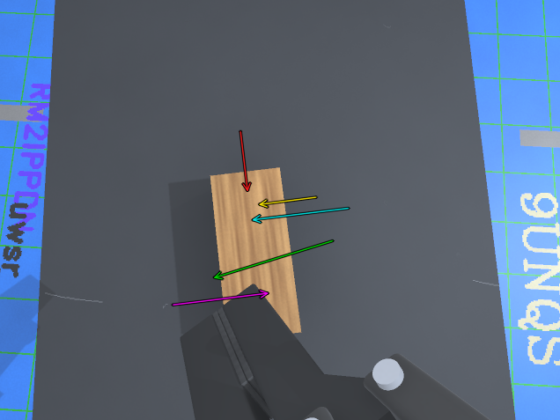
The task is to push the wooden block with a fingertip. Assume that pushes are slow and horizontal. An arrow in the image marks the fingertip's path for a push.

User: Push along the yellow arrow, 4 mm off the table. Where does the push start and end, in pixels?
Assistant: From [316, 197] to [259, 204]

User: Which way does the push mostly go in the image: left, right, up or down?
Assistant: left

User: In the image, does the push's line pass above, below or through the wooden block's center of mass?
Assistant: Above it

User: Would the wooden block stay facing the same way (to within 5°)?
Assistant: No
